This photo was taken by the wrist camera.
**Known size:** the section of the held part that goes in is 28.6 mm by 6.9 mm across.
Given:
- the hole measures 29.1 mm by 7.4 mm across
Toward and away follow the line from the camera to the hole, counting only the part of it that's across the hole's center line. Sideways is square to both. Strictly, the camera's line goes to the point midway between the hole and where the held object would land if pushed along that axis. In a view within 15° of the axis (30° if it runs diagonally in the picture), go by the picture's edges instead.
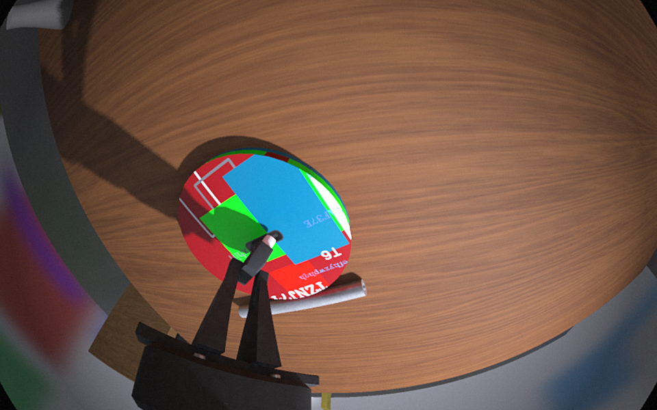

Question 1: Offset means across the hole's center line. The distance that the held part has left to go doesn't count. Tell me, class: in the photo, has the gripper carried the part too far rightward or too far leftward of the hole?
It has carried it too far rightward.
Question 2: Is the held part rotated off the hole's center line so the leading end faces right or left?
right
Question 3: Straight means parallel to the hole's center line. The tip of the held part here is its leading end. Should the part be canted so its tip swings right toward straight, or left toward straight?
Left
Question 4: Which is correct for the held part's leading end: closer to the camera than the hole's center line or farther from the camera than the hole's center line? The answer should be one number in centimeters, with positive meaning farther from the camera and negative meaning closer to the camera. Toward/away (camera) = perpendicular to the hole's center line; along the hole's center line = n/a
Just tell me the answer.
+0.10
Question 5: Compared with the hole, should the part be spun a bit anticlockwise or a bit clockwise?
clockwise
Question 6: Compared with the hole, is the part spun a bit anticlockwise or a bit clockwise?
anticlockwise
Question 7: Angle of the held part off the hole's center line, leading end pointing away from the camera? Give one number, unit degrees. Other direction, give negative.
-11
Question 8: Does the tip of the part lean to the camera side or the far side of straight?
It leans to the camera side, by 11°.
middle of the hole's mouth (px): (263, 241)
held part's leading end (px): (263, 246)
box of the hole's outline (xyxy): [246, 231, 282, 251]
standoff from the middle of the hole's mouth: 0.33 cm
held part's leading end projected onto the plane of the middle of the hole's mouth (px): (265, 243)
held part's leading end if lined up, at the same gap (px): (262, 244)
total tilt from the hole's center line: 14 degrees
